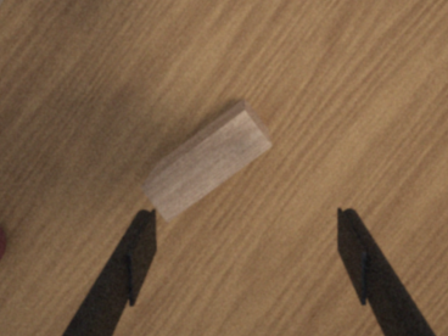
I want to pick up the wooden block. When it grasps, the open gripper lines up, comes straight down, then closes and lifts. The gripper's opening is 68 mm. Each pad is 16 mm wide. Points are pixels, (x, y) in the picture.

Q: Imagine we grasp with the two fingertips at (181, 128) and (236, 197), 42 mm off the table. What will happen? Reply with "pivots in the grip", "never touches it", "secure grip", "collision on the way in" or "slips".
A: secure grip
